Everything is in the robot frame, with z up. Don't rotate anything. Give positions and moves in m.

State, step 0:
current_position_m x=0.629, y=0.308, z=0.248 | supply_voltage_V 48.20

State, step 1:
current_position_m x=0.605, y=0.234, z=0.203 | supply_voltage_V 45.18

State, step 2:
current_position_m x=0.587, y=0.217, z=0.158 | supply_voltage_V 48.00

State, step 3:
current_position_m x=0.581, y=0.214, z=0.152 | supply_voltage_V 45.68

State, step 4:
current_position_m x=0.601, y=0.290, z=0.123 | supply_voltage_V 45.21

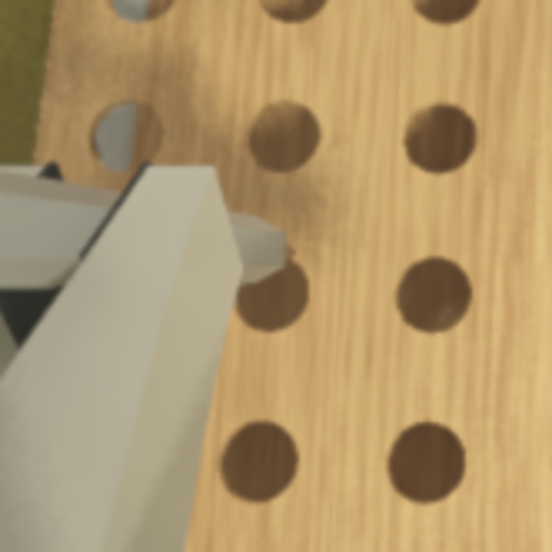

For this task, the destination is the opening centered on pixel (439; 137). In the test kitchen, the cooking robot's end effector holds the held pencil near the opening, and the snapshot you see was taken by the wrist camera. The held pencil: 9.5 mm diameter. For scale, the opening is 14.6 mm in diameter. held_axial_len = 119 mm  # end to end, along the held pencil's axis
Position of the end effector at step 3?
x=0.581, y=0.214, z=0.152
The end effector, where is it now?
x=0.601, y=0.290, z=0.123
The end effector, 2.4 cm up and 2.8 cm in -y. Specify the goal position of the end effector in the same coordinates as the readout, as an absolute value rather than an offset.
x=0.601, y=0.262, z=0.147
